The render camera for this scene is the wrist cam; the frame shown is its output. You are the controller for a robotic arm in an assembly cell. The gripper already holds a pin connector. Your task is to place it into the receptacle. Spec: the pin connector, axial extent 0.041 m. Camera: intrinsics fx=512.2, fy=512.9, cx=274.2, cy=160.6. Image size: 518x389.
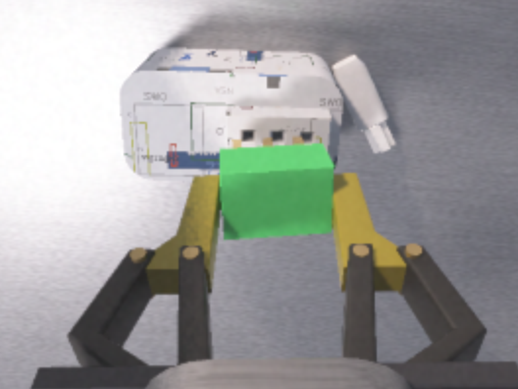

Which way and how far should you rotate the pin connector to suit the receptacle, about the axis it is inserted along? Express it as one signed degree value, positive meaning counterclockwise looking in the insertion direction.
-3°

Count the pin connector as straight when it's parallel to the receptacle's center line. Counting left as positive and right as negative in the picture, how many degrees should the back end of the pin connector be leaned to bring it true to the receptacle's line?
5°

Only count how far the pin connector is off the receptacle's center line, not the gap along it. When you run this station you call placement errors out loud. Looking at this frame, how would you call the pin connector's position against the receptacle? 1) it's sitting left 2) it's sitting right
1

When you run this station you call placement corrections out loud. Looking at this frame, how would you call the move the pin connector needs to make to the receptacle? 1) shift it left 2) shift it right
2
